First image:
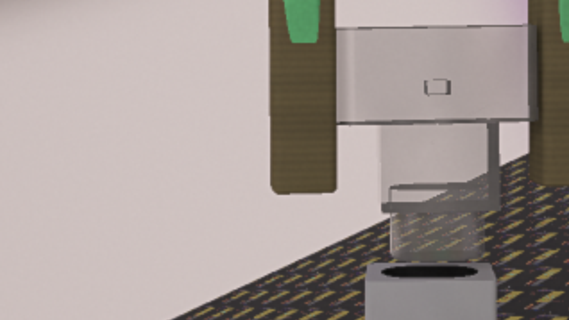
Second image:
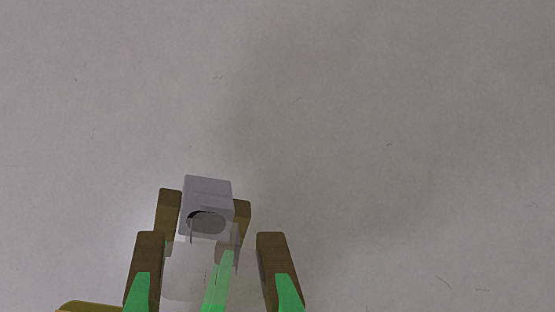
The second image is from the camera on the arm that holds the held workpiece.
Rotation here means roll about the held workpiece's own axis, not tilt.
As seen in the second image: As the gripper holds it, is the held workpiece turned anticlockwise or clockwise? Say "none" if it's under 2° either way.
clockwise
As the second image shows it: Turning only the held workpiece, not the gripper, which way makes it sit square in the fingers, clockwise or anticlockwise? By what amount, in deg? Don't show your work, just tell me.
anticlockwise, 5°
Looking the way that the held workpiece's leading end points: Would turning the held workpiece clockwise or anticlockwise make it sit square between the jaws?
anticlockwise
